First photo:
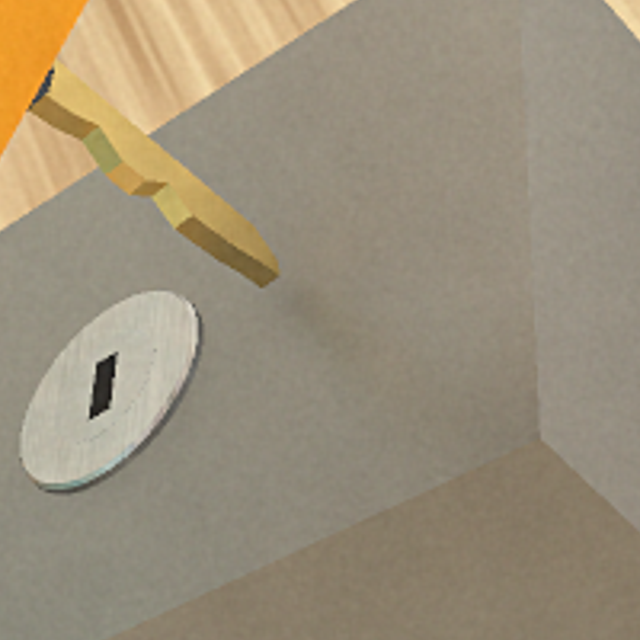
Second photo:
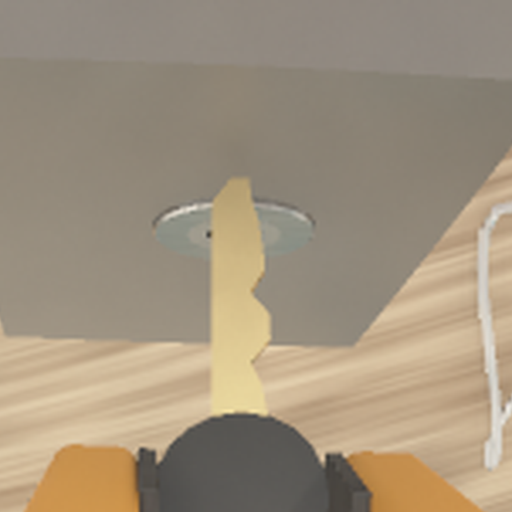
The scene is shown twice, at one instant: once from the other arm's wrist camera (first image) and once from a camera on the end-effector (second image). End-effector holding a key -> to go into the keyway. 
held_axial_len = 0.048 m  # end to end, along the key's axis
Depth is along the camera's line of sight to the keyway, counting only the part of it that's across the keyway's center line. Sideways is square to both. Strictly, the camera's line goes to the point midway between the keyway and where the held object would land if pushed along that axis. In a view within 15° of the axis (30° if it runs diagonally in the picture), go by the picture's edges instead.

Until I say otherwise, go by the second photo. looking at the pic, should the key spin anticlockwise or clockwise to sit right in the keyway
clockwise

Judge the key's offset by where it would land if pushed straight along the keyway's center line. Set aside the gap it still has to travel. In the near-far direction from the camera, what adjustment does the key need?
Move it farther from the camera.

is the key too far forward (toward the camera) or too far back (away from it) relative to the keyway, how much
too far forward, 20.4 mm

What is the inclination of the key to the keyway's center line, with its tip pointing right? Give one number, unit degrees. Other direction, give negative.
-0.2

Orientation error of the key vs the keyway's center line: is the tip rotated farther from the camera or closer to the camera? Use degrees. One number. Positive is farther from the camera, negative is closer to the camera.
-2.2

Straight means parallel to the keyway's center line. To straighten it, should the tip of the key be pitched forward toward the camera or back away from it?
The tip should be pitched back away from the camera.

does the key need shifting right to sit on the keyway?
no
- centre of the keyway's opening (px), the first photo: (103, 386)
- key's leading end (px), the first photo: (270, 275)
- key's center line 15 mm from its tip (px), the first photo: (152, 176)
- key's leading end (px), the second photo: (240, 180)
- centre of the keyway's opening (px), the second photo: (234, 235)
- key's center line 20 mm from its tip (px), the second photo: (241, 343)
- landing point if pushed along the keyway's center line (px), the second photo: (240, 176)
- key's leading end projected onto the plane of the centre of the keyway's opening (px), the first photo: (274, 278)
